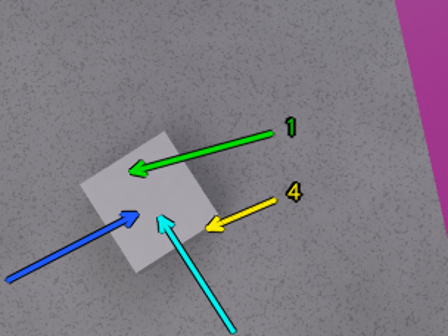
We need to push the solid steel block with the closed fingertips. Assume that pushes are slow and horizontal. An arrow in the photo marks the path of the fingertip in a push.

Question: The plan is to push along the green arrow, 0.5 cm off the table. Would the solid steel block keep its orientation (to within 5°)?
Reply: No
